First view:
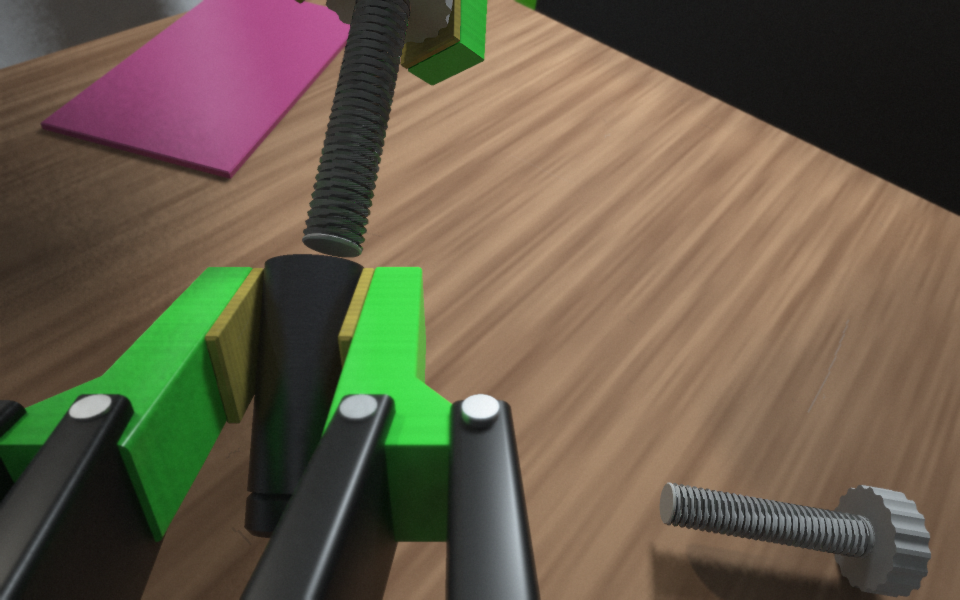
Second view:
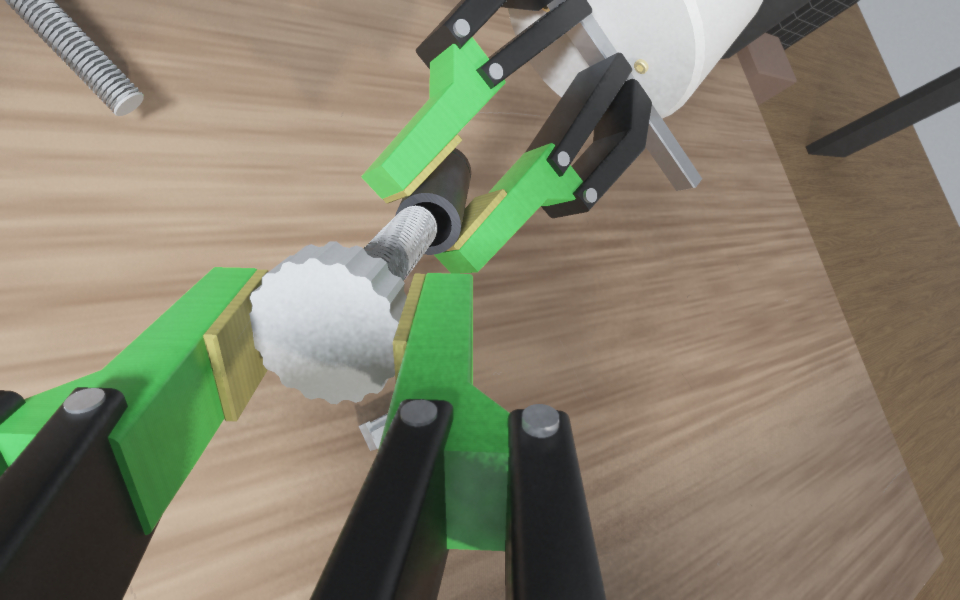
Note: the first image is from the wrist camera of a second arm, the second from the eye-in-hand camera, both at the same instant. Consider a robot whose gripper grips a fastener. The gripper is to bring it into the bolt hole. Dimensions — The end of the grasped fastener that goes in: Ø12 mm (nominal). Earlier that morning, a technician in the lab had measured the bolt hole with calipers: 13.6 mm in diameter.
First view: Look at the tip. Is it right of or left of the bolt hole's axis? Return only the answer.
Right
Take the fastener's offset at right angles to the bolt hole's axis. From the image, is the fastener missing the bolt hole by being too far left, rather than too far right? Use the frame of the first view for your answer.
No
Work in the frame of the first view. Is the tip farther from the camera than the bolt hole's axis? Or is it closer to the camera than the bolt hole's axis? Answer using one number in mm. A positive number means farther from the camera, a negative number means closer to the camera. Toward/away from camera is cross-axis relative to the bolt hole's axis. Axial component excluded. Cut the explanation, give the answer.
0
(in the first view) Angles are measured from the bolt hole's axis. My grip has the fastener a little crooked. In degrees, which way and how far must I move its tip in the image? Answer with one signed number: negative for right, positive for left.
-8°
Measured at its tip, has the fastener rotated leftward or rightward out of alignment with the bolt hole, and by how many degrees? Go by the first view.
Leftward, 8°
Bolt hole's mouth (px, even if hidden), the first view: x=316, y=268
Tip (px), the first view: x=331, y=248
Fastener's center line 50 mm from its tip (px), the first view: x=379, y=27
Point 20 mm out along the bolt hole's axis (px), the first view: x=321, y=170
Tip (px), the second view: x=416, y=226
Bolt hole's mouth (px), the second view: x=427, y=224
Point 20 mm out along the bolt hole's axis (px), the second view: x=417, y=255
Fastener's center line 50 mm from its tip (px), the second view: x=354, y=299
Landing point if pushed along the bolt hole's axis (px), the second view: x=418, y=220
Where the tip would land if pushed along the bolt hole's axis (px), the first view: x=330, y=269
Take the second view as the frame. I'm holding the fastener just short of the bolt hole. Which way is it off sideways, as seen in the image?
Left.
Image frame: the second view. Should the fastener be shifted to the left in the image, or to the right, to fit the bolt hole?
It should be shifted to the right.
